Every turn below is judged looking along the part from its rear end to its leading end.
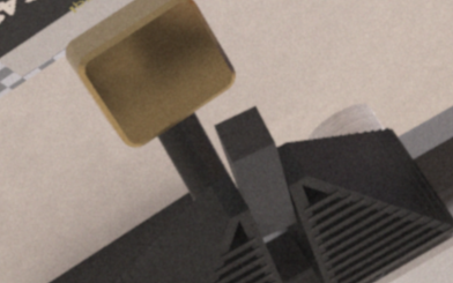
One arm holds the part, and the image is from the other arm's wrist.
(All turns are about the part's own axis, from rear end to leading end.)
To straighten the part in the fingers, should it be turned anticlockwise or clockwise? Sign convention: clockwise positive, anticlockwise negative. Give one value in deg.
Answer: 4

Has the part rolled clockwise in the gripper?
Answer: No
